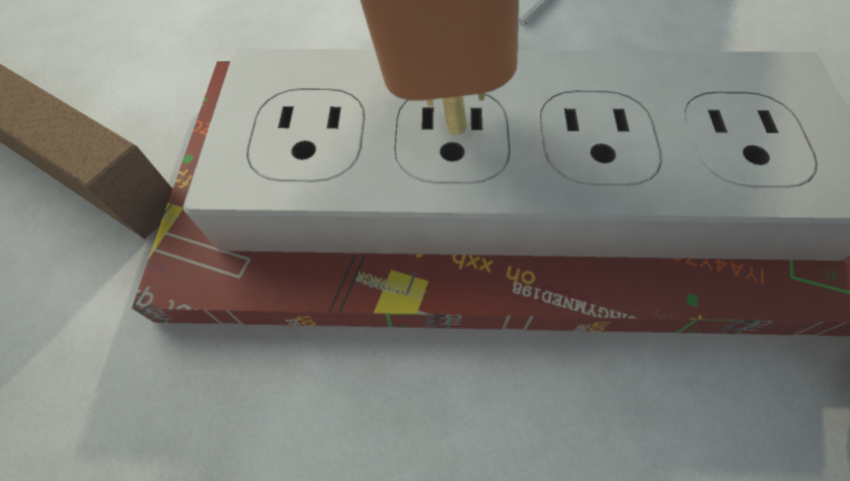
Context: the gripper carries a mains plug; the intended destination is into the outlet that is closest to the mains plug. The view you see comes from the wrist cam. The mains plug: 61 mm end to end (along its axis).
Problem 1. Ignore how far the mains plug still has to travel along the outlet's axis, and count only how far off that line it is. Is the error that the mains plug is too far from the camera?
Yes

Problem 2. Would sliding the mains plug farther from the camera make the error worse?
Yes

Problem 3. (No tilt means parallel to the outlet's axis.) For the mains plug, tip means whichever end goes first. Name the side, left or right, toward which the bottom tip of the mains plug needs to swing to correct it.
left

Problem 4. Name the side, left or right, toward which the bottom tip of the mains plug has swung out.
right

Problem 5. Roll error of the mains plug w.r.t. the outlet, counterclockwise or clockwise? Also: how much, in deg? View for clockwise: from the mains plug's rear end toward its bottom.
counterclockwise, 1°

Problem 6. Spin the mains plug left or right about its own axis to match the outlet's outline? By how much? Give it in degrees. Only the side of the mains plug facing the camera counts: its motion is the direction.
left, 1°
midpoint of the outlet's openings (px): [452, 133]
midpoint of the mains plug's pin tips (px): [456, 110]
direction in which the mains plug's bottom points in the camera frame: [0.15, 0.47, 0.87]
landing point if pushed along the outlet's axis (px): [455, 126]
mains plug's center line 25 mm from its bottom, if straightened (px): [462, 19]
